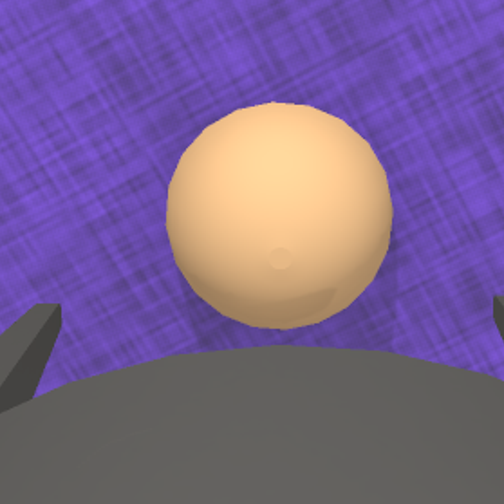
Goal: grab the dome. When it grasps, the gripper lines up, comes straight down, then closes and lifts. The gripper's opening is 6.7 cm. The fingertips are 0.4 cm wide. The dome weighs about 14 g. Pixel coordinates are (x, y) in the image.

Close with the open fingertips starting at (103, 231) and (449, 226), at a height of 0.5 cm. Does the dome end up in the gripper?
Yes.
